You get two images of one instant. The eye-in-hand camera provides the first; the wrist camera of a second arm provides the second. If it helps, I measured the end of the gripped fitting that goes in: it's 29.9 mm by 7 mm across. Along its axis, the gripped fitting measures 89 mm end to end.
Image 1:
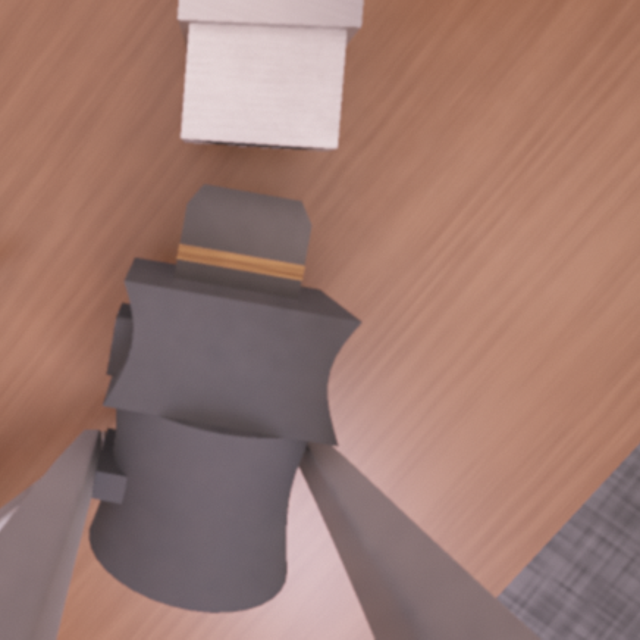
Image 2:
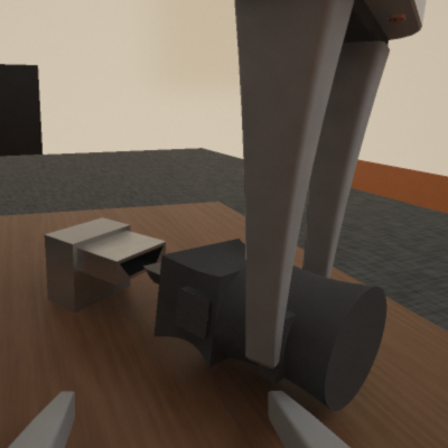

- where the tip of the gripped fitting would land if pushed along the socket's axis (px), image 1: [254, 145]
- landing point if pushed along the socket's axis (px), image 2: [142, 261]
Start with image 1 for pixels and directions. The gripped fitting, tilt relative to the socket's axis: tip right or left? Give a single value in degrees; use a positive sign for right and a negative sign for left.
+6
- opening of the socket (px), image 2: [142, 262]
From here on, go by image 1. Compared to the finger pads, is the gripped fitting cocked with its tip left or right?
right
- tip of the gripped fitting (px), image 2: [161, 267]
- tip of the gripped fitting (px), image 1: [251, 192]
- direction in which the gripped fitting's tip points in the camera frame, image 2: [-0.70, -0.19, 0.69]
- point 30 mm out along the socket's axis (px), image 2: [195, 279]
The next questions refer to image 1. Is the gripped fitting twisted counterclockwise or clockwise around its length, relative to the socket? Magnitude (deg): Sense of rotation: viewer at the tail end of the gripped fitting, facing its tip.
6° clockwise
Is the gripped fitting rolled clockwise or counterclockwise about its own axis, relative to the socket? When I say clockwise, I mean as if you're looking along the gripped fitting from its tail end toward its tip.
clockwise
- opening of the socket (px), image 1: [256, 145]
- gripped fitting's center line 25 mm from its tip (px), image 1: [233, 293]
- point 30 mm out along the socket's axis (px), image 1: [247, 269]
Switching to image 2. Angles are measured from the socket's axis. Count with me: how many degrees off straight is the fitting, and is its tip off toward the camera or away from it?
5 degrees, away from the camera.
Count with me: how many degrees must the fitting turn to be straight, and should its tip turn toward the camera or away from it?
5 degrees, toward the camera.
